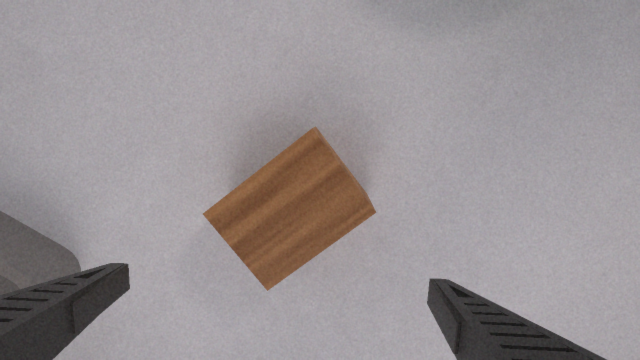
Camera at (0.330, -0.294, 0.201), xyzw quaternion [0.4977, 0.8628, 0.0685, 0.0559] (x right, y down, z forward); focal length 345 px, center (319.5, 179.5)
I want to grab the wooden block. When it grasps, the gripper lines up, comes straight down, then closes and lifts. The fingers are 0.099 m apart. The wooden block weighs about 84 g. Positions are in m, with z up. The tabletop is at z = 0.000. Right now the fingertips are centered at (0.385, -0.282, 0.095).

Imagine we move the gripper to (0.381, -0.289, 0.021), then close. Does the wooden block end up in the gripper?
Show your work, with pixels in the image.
Open fingertips: (198, 203) and (382, 211)
Their height above the table: 0.021 m
Way in: clear.
The fingers overlap it by 0.022 m from their tips.
Width at the pads: 0.081 m
Once gripped, the pads press on it about 15° from head-on.
Weight: about 84 g
Center of mass: (293, 202), 0.003 m horizontally from the middle of where it's gripped
The pads can hold that.
Answer: Yes

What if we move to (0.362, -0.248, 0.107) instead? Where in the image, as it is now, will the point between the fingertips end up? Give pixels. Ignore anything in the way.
(409, 295)

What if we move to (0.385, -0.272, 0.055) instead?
(309, 252)
